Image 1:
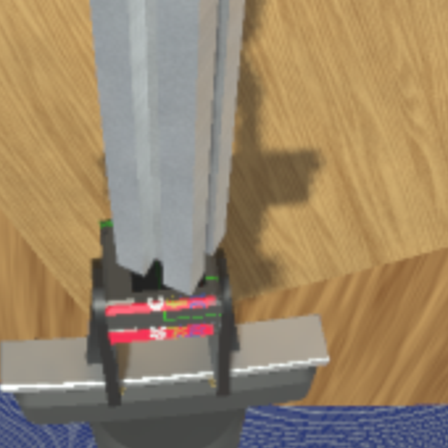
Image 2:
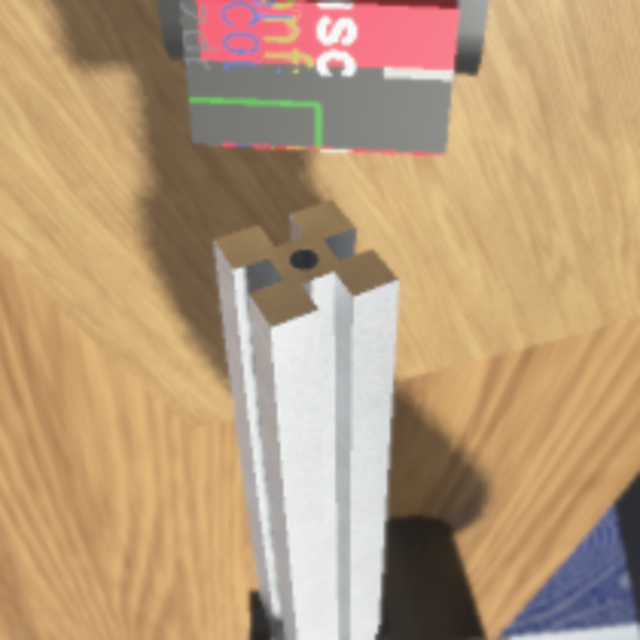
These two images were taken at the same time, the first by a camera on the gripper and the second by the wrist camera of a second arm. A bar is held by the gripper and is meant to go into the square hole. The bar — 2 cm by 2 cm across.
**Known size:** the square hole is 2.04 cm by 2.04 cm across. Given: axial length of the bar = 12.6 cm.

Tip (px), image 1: (171, 248)
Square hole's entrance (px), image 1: (165, 257)
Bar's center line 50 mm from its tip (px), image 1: (170, 130)
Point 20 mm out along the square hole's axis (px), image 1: (164, 221)
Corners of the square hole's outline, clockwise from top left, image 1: (126, 229), (197, 223), (206, 286), (132, 292)
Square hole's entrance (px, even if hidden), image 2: (314, 87)
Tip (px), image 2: (304, 259)
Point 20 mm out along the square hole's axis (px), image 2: (315, 198)
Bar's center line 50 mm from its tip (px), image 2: (311, 460)
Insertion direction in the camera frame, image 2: [0.05, -0.79, -0.61]
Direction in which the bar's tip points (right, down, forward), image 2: [0.05, -0.79, -0.61]
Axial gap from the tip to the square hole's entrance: 23.1 mm
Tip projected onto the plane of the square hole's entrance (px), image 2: (300, 129)
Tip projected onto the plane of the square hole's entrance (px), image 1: (172, 288)

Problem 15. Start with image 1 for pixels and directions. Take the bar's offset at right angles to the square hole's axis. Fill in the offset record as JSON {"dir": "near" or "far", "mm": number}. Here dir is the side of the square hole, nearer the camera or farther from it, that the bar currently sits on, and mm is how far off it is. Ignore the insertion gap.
{"dir": "near", "mm": 10.0}

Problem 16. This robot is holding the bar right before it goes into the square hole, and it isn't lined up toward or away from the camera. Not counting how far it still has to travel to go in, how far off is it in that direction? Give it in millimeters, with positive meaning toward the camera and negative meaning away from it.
+10.0 mm

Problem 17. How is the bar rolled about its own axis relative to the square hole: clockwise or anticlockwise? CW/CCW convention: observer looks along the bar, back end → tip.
Clockwise

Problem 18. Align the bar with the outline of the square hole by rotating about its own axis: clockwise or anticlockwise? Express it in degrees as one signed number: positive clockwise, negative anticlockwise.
-32

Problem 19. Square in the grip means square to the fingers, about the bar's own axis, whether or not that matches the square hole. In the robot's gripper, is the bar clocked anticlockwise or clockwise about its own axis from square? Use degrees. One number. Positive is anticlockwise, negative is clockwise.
-22
